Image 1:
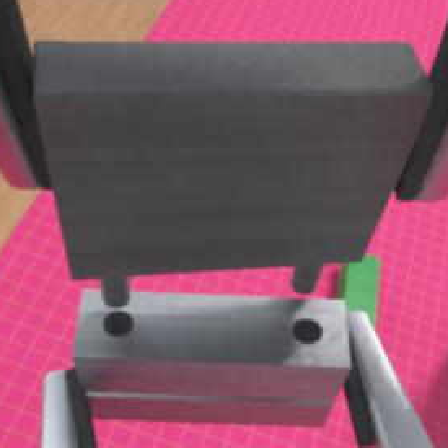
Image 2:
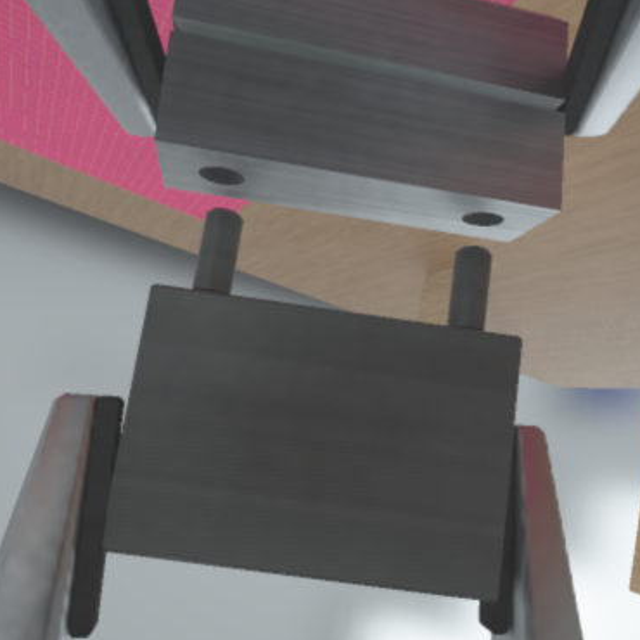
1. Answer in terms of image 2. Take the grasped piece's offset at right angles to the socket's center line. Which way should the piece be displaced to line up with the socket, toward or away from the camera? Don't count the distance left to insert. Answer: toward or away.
toward

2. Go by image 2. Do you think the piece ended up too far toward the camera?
No

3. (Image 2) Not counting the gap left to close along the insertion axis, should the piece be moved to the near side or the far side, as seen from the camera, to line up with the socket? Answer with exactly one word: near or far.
near

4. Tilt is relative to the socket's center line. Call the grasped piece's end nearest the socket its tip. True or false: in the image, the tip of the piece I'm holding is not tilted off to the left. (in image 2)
True

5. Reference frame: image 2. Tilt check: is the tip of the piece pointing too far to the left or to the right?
right

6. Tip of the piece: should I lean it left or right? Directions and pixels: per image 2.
Left.

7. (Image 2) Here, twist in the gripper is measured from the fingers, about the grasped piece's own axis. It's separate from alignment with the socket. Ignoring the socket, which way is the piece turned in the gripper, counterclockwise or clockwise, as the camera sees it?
It's turned counterclockwise in the gripper.

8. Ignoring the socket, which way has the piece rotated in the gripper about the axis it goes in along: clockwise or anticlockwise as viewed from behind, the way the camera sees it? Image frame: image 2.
anticlockwise

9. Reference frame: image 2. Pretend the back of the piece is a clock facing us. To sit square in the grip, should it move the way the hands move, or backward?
It should move the way the hands move, 10°.

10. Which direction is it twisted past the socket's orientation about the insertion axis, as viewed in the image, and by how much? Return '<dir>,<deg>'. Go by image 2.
counterclockwise,10

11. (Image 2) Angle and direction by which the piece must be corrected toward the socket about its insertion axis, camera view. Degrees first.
10° clockwise

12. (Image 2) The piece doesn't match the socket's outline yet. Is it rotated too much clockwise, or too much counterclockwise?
It's rotated too much counterclockwise.
